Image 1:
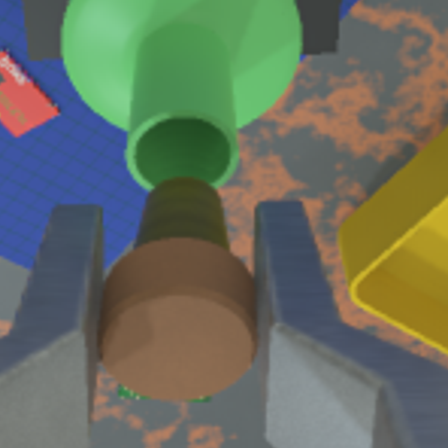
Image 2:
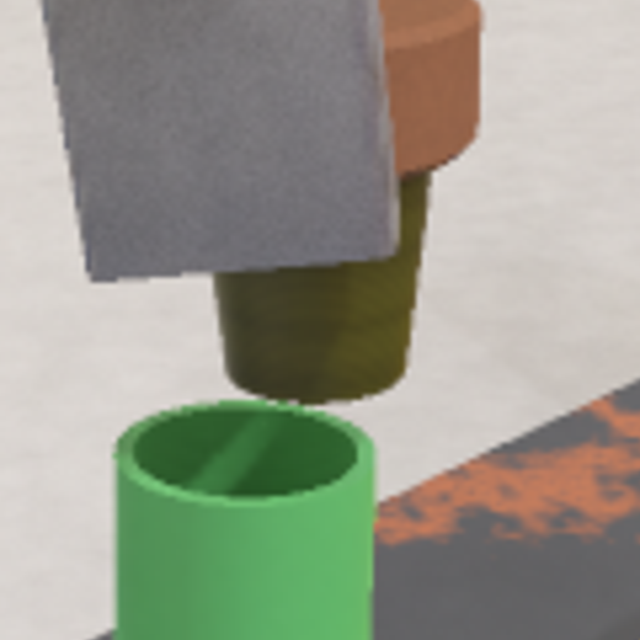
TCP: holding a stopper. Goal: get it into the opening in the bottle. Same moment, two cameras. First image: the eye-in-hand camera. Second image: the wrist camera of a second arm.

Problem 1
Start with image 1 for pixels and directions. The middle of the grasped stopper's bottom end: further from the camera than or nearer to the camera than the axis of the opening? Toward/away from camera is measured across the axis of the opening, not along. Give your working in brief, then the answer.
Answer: Image 1: tip at (183, 207), opening at (182, 155)
Image 2: tip at (315, 367), opening at (244, 450)
Let g be the gap along the axis, d the offset away from image 1's camera, and s the offset to the right in image 1
s ≈ 0.2 mm
In image 1 it looks 9.6 mm out along the axis: 0.66 g + 0.75 d = 9.6
In image 2 it looks 7.1 mm out along the axis: 0.92 g - 0.04 d + 0.4 s = 7.1
Solving: g = 7.9 mm, d = 5.9 mm
So: further

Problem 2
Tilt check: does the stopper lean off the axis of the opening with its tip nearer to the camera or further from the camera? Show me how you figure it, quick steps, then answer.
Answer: If it were straight, the stopper would be seen about 45° from end-on
It's seen about 43° from end-on
Its back end leans 45 - 43 = 2° nearer to the camera, so its tip points further from the camera
So: further

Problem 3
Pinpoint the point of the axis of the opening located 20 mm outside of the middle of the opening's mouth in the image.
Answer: (182, 233)

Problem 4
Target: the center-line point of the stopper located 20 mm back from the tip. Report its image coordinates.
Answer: (180, 292)

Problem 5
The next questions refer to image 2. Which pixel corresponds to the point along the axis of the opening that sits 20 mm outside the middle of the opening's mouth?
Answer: (247, 227)

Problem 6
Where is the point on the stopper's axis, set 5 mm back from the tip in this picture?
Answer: (315, 312)

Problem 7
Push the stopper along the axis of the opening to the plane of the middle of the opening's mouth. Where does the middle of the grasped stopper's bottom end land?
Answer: (313, 453)

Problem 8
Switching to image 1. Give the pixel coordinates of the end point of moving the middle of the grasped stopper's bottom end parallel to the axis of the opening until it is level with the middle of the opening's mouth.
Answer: (183, 178)

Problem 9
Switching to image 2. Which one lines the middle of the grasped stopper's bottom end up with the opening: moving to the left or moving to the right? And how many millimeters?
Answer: left, 5.8 mm
